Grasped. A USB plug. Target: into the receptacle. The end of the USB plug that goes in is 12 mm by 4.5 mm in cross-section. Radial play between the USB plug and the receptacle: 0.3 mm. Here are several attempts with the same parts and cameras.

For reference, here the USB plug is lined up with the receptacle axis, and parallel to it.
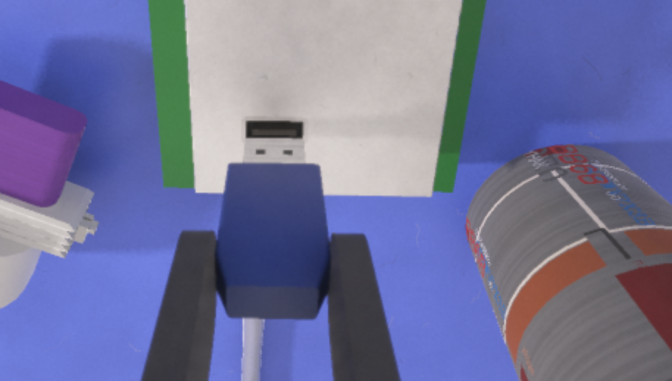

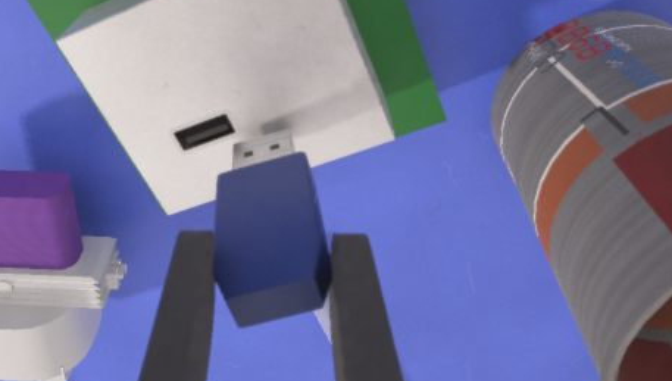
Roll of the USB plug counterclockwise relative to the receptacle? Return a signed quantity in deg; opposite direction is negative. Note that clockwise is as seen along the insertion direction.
-7.8
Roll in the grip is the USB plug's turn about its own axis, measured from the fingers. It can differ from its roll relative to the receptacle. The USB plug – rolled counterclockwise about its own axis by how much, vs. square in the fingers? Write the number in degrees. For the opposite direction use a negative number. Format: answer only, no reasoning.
16.7
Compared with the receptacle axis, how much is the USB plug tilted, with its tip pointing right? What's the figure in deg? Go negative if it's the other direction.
-5.4

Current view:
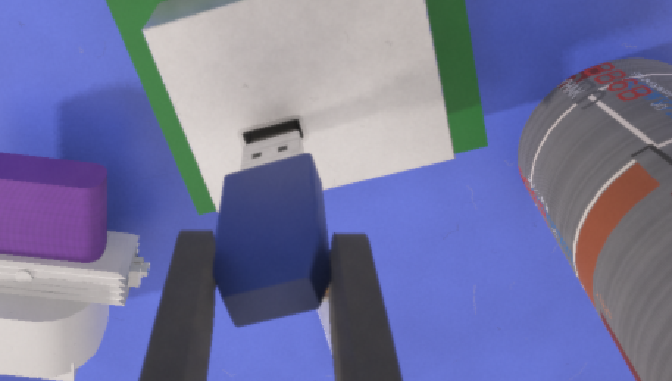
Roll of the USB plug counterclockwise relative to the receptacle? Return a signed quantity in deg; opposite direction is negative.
1.4
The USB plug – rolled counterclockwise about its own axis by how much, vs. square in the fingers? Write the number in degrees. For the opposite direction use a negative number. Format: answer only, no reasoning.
18.6
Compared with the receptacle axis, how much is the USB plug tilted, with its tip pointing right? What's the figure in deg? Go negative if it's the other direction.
0.0

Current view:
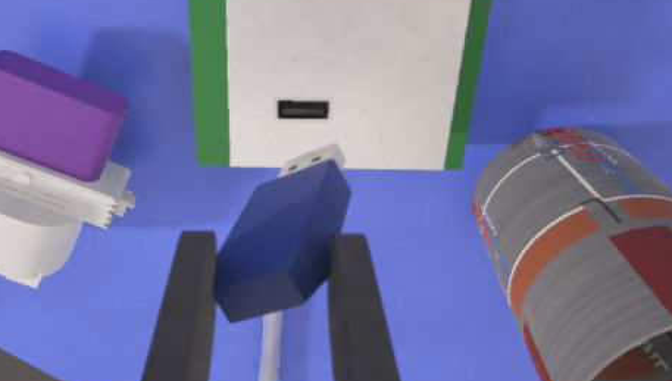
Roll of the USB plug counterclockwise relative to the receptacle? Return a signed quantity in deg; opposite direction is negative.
30.3
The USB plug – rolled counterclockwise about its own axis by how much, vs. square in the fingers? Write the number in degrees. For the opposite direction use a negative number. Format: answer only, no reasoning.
29.8
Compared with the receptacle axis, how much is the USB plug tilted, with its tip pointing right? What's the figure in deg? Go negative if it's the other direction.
13.8

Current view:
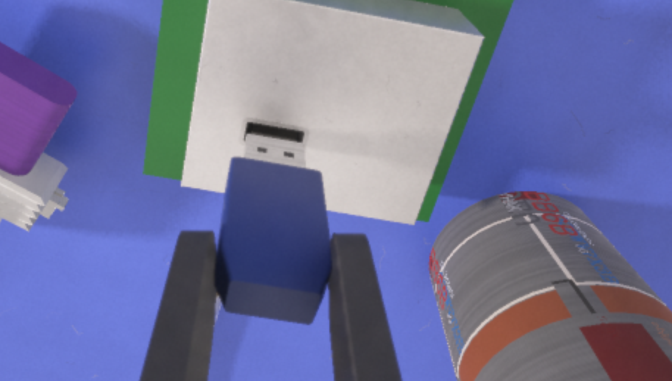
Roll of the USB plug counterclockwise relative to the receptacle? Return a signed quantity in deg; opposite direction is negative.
0.0
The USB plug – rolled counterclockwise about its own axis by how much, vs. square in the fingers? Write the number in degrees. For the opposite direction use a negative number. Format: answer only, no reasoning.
-10.4
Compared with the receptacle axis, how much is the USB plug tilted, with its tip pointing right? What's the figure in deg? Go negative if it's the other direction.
-0.2

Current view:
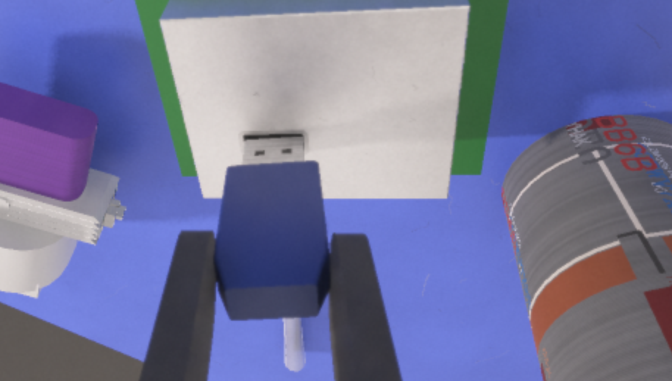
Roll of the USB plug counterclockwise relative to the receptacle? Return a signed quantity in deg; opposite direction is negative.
-0.5
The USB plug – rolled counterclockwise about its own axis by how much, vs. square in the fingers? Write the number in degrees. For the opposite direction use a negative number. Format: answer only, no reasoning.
5.3
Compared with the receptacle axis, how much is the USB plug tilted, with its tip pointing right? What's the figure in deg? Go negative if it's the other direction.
-3.5

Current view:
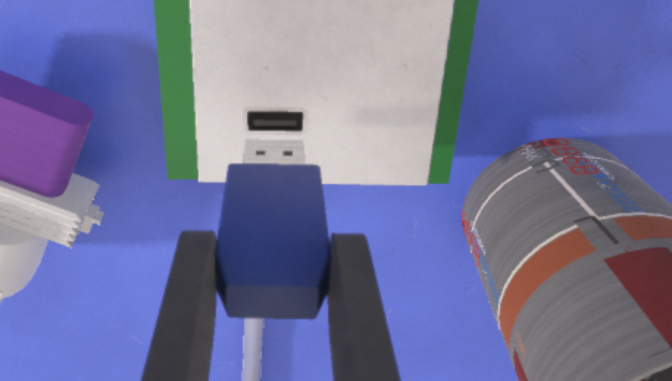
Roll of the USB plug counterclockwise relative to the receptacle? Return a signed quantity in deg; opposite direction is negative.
0.0
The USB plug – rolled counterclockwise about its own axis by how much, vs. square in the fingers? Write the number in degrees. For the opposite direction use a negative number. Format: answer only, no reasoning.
0.0
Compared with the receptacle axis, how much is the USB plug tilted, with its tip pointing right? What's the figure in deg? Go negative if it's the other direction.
0.0
